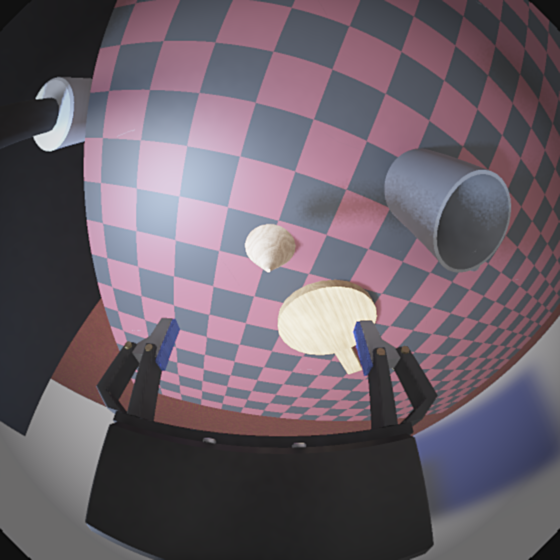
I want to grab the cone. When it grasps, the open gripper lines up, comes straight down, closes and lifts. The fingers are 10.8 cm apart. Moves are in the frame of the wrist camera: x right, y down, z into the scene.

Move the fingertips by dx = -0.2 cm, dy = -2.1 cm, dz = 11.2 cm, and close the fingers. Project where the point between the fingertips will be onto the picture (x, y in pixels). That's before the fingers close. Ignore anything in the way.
[269, 286]

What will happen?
The fingers miss it, and close on air.
